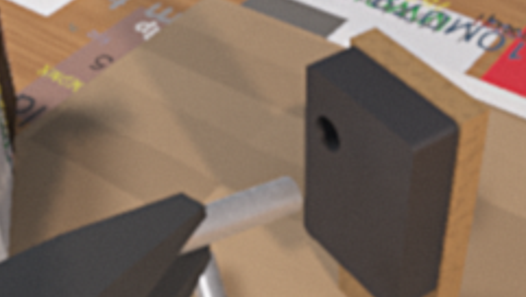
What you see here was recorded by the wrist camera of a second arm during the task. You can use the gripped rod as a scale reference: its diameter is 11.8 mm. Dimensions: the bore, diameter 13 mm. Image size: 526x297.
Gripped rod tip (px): [290, 194]
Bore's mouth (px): [327, 133]
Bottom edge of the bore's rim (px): [336, 152]
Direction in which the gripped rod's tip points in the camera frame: [0.81, -0.24, 0.53]
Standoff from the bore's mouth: 19.0 mm
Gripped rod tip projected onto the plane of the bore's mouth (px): [337, 170]

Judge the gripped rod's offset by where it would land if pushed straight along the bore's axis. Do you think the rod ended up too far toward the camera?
No

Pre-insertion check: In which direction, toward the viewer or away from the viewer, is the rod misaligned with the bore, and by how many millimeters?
Away from the viewer, 4.7 mm

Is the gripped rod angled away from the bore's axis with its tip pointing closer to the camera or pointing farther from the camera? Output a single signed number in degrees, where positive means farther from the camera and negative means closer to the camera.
7

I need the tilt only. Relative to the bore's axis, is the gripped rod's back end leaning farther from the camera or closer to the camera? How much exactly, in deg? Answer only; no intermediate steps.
Closer, 7°
